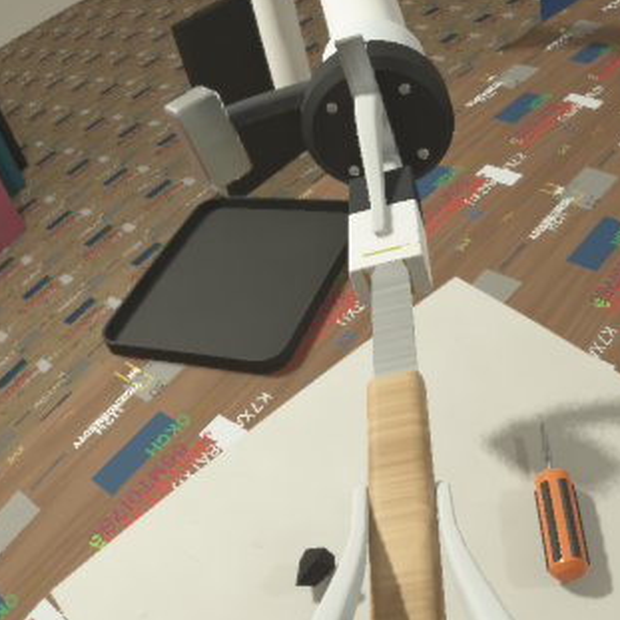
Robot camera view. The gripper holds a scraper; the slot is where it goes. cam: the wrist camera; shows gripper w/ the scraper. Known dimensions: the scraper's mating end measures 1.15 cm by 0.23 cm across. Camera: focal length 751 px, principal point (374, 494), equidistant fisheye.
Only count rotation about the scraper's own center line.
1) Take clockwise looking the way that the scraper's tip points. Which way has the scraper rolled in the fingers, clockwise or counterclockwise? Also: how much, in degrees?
Counterclockwise, 12°

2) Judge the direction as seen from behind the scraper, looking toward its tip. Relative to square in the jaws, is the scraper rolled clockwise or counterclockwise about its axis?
Counterclockwise
